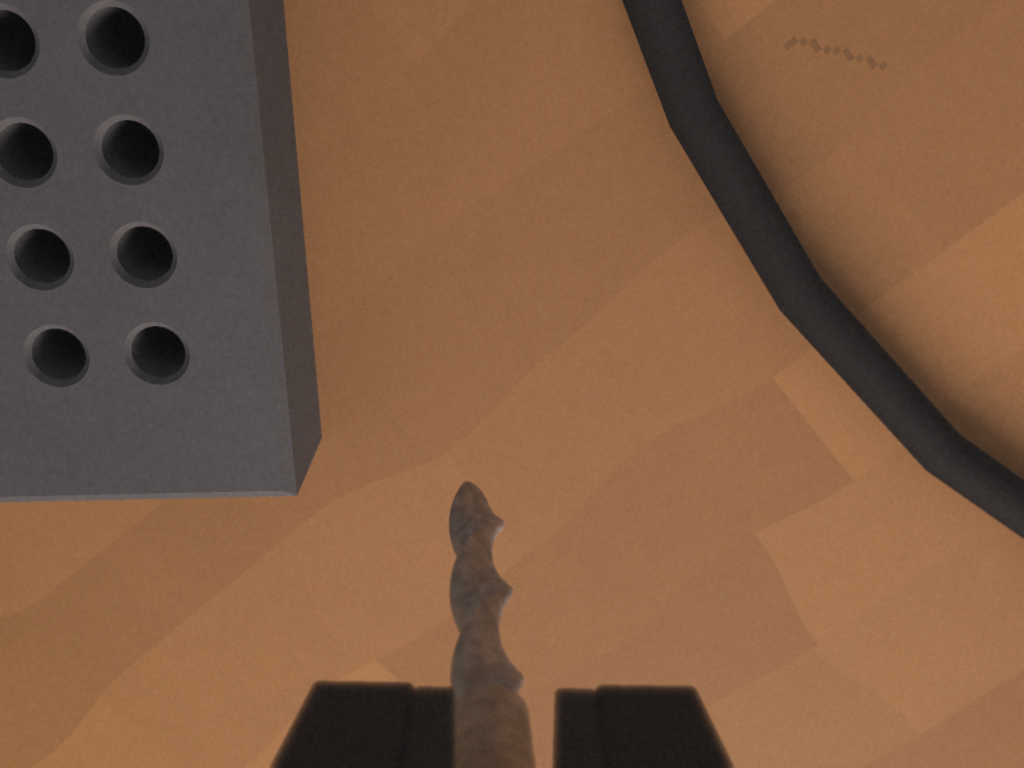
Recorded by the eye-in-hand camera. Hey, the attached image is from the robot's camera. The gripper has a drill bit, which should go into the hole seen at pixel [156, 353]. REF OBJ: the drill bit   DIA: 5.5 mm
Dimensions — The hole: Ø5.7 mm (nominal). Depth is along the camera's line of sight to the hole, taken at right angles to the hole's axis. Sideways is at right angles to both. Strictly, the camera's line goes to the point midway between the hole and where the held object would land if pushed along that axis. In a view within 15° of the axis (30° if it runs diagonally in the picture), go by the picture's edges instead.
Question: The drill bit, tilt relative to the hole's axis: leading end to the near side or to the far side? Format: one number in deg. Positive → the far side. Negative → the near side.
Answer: 3.5
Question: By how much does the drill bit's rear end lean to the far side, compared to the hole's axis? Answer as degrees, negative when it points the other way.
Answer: -3.5
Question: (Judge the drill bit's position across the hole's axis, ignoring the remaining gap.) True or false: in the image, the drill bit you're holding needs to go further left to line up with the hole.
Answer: True
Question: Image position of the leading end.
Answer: (475,504)
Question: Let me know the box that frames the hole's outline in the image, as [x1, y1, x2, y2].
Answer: [129, 327, 183, 379]
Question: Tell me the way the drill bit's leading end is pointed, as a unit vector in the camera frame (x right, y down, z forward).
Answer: [-0.06, -0.30, 0.95]
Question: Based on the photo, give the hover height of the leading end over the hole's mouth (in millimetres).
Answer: 9.2 mm
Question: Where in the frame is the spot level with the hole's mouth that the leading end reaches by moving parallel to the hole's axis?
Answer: (478,467)
